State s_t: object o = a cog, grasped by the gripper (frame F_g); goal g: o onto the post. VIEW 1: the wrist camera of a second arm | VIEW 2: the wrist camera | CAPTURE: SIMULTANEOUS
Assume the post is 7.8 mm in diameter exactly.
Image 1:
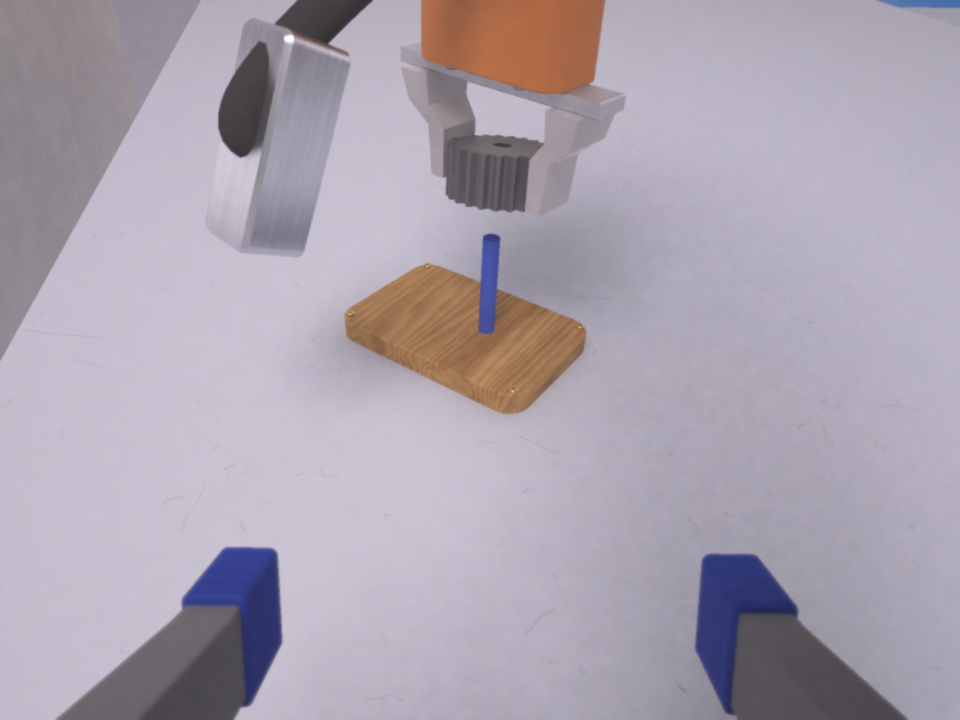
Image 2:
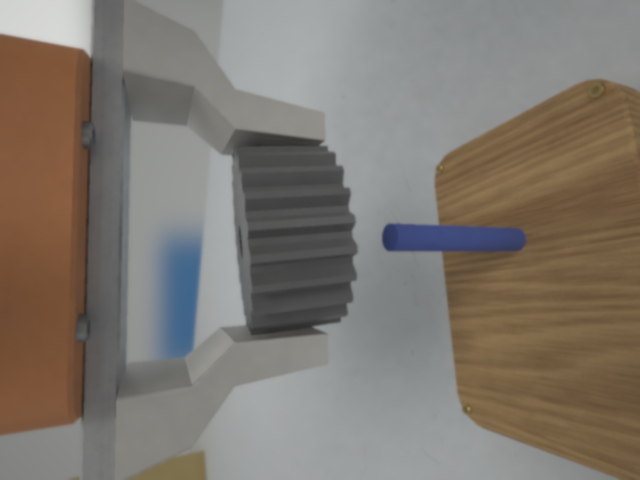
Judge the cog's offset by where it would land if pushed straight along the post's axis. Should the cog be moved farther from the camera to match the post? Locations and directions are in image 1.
No

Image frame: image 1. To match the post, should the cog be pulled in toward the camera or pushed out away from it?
Pulled in

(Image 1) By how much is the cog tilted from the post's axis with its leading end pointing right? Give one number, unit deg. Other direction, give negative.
-1

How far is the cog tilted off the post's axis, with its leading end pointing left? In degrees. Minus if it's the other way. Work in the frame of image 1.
1

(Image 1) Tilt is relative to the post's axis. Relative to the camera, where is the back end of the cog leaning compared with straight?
Away from the camera
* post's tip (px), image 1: (491, 237)
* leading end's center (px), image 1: (498, 196)
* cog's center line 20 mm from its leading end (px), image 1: (502, 149)
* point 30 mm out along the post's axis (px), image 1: (495, 172)
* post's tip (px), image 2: (389, 237)
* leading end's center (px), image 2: (324, 234)
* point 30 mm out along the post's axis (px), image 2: (286, 235)
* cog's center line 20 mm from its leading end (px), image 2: (247, 241)
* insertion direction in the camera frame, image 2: [0.92, 0.01, 0.40]
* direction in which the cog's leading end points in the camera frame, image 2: [0.96, -0.08, 0.28]
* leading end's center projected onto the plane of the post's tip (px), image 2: (384, 236)
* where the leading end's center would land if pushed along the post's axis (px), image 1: (496, 236)

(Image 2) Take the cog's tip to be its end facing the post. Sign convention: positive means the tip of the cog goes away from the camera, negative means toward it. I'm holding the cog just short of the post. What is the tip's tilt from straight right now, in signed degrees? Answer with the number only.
-7

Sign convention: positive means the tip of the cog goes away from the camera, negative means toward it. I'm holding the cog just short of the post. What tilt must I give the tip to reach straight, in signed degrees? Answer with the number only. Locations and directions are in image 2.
7

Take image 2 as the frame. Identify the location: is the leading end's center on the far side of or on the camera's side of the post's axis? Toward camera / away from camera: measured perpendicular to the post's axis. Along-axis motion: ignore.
far side

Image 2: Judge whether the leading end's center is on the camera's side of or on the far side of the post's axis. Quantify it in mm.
far side, 2 mm

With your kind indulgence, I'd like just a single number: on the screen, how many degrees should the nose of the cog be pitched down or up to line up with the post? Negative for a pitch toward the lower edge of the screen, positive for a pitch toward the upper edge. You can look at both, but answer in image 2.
-6°

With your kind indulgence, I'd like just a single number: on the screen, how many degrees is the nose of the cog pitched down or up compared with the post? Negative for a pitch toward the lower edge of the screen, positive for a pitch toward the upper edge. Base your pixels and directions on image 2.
+6°
